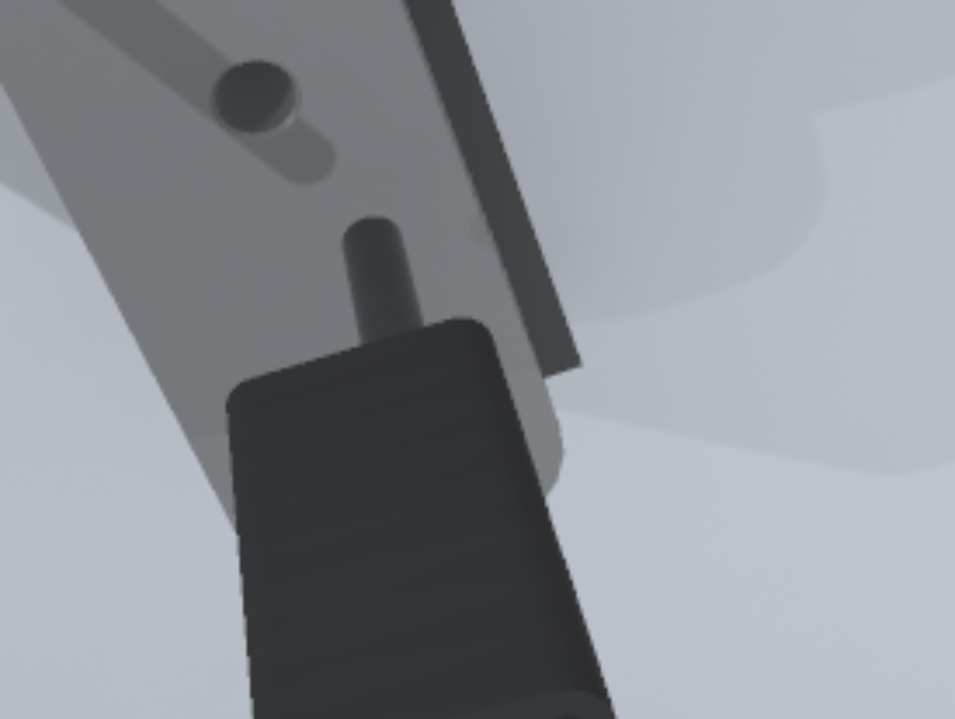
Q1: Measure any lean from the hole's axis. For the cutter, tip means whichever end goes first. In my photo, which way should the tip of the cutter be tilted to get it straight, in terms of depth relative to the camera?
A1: Toward the camera
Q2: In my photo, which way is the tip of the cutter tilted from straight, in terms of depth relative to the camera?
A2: Away from the camera
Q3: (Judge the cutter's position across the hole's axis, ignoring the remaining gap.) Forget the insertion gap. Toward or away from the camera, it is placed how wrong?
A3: Too far away from the camera
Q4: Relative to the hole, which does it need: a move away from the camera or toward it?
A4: toward
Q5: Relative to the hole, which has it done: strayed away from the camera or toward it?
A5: away
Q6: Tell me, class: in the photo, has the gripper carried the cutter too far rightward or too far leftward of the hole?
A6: It has carried it too far rightward.
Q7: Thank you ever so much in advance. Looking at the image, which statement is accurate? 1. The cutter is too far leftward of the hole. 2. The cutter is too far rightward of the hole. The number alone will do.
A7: 2
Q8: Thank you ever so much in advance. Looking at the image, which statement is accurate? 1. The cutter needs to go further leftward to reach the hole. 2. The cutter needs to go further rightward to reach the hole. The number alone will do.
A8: 1
